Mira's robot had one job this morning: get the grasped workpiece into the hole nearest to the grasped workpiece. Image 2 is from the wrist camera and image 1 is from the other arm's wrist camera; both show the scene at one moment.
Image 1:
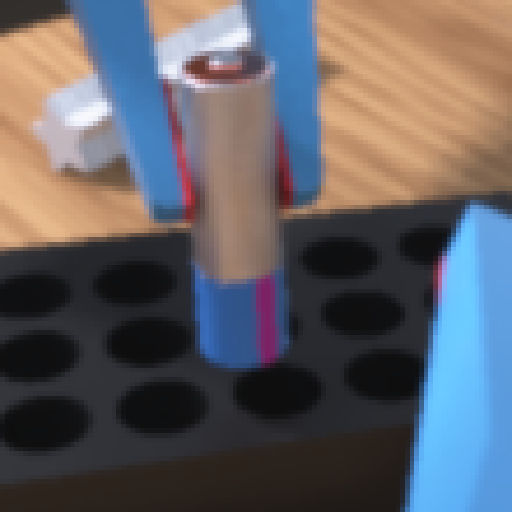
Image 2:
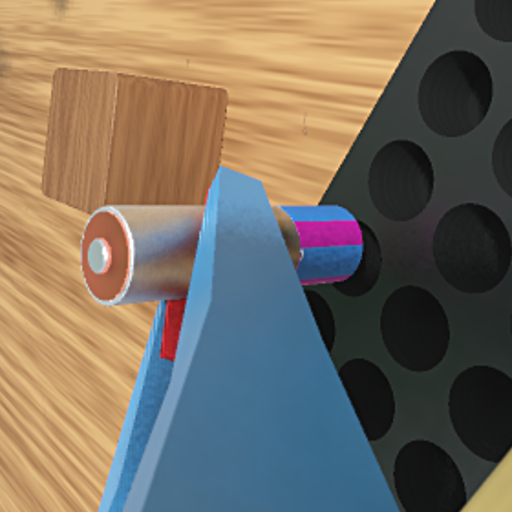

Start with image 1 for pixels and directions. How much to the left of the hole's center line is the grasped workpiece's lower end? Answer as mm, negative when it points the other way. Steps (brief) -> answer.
Leading end at (244, 345), hole at (277, 390)
Gap along the axis ≈ 9.4 mm
Pushed straight in, it lands at (246, 390)
Its miss has a component of 30.8 px to the left
Scale that way ≈ 5.93 px/mm
Offset = 30.8 / 5.93 = 5.2 mm
So: 5.2
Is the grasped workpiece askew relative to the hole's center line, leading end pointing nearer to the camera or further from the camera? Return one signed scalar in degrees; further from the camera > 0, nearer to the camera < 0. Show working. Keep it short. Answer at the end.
Leading end at (244, 345)
50 mm back along its center line: (225, 65)
If it were straight, that would be at (230, 70)
The difference has a component of 5.4 px further from the camera
At about 2.94 px/mm, that's 5.4 / 2.94 = 1.8 mm
Its rear end leans asin(1.8 / 50) = 2° that way, so its leading end points nearer to the camera
So: -2
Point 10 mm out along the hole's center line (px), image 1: (276, 342)
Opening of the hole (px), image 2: (351, 257)
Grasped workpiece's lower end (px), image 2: (334, 243)
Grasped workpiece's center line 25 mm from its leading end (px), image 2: (234, 248)
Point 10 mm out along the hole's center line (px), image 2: (316, 259)
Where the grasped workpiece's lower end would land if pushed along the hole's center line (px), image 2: (367, 242)
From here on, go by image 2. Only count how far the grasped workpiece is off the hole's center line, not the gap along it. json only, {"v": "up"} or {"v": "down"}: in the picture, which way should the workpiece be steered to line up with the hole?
{"v": "down"}
